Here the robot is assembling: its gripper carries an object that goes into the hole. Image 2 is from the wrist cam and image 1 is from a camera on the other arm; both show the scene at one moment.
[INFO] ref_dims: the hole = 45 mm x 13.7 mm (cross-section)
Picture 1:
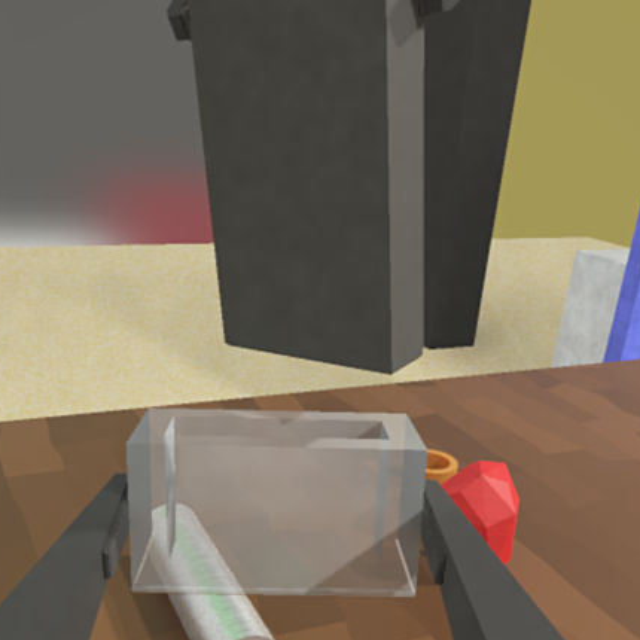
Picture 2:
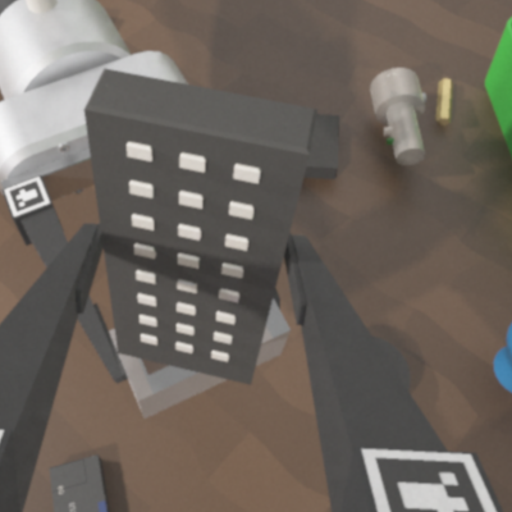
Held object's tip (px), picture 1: (319, 352)
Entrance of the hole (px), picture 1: (277, 427)
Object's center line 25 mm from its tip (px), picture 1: (312, 232)
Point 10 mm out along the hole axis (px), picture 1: (278, 380)
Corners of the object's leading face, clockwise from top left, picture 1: (229, 345), (259, 332), (417, 358), (390, 375)
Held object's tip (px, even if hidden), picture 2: (188, 352)
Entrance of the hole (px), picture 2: (200, 330)
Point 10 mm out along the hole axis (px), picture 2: (200, 321)
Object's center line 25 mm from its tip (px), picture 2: (190, 316)
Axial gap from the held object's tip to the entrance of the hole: 14.3 mm
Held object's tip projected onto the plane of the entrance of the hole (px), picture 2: (188, 364)
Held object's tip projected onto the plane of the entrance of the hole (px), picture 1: (316, 416)
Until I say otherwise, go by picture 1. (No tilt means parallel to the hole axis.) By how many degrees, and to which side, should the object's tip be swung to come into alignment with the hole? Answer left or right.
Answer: 5.4 degrees, left
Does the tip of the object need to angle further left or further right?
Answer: Further left
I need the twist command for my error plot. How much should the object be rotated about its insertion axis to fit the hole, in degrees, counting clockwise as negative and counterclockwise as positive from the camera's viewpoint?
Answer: 38.5°
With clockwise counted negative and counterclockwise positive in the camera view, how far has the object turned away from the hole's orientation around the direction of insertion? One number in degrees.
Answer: -38.5°
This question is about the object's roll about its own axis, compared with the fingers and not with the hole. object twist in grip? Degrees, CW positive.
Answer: +11.0°
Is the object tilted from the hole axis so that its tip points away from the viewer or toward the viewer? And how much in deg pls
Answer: Away, 7.6 degrees
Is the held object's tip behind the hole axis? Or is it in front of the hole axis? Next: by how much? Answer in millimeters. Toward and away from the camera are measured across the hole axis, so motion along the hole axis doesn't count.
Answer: Behind, 9.4 mm
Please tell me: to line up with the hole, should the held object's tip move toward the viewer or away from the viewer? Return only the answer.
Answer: Toward
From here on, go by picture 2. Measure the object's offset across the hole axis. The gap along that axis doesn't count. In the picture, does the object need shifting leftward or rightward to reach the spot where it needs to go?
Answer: It needs shifting rightward.
